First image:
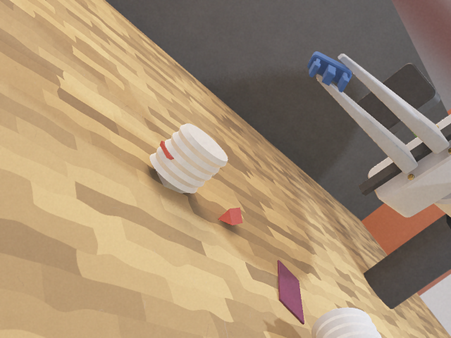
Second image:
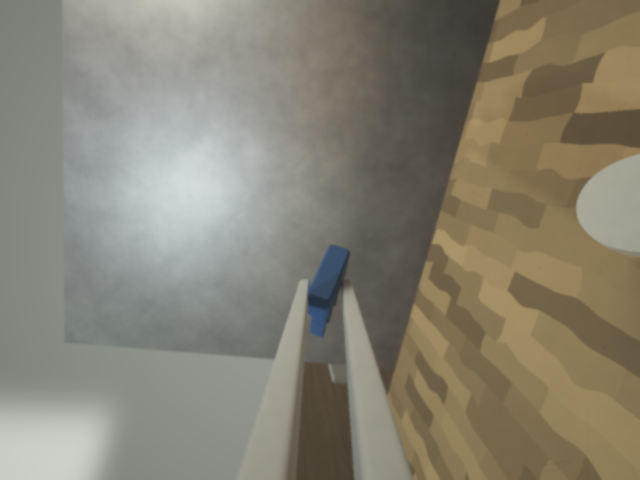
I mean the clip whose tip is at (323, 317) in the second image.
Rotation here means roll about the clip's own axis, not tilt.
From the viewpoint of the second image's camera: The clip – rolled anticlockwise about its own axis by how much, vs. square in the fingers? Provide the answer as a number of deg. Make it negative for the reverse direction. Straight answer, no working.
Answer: -20

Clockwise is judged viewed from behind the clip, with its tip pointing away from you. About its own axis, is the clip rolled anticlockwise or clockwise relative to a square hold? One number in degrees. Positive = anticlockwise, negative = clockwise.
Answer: -20

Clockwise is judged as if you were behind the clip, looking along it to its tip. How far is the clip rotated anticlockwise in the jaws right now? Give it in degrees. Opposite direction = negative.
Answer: -20

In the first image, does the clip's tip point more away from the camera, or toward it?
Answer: toward
